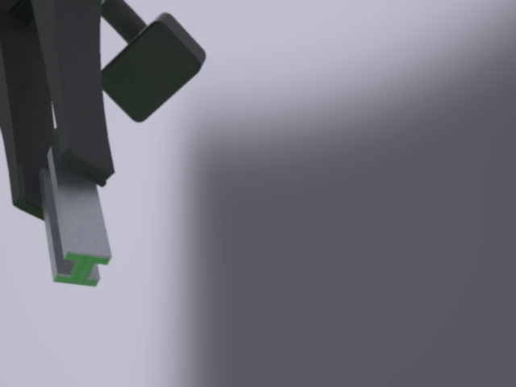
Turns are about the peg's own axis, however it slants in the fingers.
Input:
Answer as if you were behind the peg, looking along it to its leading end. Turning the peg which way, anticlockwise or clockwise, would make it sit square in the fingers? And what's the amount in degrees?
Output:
20° anticlockwise

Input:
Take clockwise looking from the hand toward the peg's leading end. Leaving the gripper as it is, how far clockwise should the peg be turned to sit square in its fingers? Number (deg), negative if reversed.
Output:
-20

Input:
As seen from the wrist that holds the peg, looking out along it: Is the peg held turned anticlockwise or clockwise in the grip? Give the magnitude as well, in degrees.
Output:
20° clockwise

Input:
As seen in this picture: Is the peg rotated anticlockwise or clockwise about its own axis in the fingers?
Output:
anticlockwise

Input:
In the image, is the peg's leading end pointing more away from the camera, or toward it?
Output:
toward
